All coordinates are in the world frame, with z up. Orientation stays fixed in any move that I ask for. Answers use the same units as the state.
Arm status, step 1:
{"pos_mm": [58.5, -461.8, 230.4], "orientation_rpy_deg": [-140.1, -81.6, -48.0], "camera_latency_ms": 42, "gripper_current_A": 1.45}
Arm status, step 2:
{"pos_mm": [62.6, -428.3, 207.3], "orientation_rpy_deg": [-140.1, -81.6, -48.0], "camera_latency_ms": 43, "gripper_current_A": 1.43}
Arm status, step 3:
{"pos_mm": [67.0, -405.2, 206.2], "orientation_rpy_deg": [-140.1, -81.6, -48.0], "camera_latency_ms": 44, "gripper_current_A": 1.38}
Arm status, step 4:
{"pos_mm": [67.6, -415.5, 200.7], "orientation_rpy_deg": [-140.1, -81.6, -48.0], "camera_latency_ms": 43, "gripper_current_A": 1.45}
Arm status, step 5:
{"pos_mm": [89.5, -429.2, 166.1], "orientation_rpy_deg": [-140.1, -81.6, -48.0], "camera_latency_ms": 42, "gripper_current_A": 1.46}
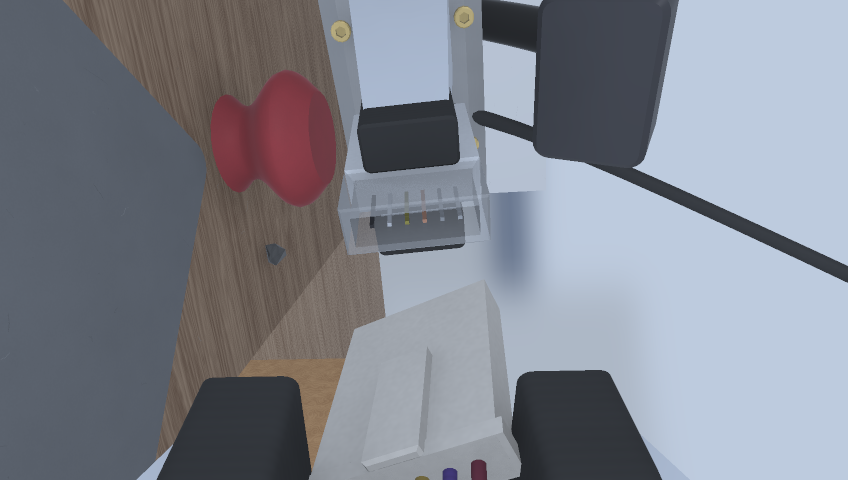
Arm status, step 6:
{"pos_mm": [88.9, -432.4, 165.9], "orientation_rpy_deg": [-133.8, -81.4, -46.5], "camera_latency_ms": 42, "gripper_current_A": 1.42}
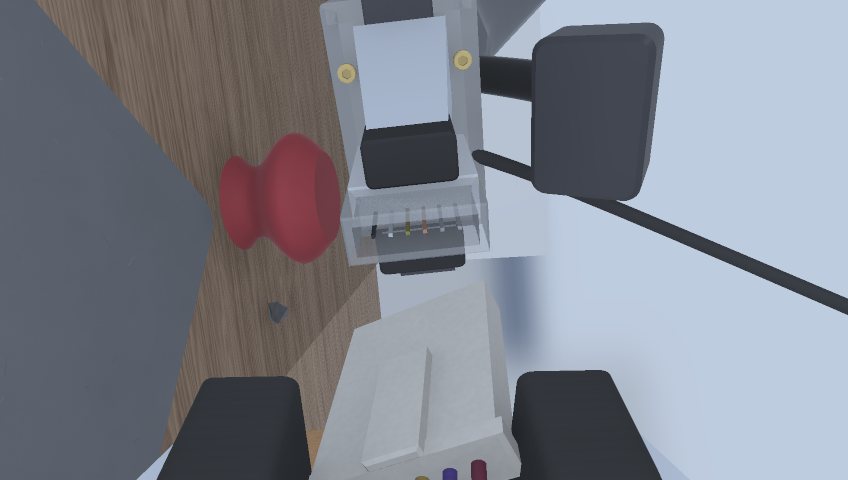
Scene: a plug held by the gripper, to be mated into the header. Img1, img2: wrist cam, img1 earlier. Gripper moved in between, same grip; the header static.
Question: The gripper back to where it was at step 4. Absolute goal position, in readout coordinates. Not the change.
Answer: [67.6, -415.5, 200.7]
